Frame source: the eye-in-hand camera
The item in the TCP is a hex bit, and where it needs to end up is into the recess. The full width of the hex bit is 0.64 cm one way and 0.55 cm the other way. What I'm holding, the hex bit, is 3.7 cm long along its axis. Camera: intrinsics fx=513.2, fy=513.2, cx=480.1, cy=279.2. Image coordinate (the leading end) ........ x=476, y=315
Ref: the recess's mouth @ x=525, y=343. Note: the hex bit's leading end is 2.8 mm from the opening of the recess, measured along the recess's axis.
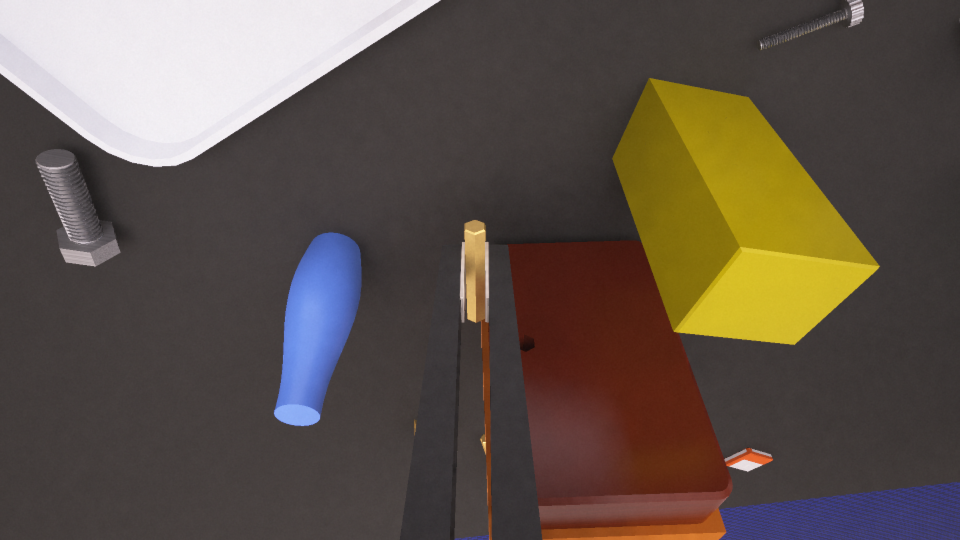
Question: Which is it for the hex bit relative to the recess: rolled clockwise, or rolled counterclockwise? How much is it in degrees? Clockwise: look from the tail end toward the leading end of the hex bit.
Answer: 1.8 degrees clockwise

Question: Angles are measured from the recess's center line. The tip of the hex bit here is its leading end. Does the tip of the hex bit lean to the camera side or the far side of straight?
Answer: It leans to the camera side, by 1.7°.
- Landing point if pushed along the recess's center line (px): x=476, y=321

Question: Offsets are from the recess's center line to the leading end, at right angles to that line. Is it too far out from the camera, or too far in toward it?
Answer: Too far out from the camera, 8.0 mm.
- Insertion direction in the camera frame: [0.01, 0.68, 0.74]
